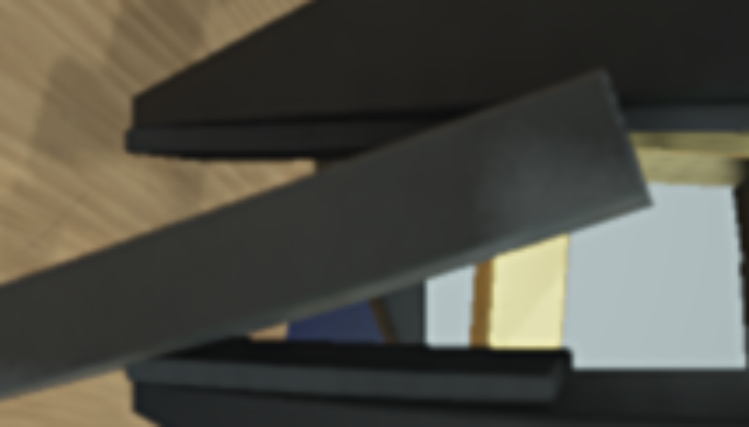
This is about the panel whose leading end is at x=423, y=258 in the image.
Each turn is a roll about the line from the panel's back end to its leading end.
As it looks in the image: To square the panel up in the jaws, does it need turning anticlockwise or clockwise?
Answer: clockwise
